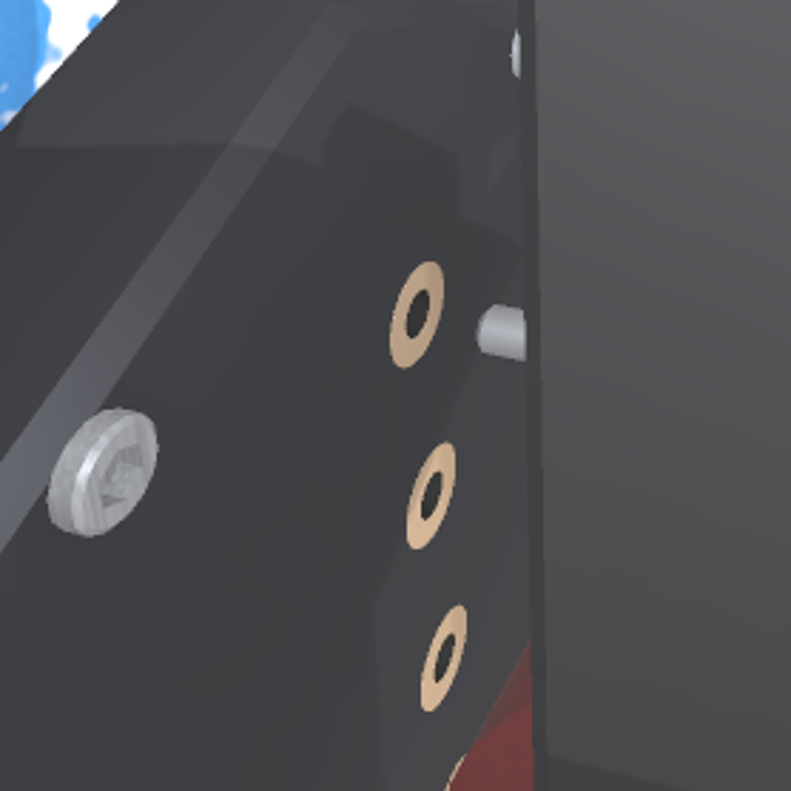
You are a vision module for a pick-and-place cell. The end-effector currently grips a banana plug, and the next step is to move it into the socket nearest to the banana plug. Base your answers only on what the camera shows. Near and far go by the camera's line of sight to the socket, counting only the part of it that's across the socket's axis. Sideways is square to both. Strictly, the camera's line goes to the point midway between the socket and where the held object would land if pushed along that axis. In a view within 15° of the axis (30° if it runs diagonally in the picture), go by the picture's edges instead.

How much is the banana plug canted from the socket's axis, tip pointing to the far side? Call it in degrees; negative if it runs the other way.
0
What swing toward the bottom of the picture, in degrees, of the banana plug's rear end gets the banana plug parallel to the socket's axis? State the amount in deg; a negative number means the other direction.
0
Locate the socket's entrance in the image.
(417, 313)
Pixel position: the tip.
(483, 327)
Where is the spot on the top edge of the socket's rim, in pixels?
(424, 289)
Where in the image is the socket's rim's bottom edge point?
(410, 338)
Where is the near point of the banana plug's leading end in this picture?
(477, 326)
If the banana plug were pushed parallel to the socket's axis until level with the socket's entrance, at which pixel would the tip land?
(418, 313)
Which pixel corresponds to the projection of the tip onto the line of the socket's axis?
(483, 327)
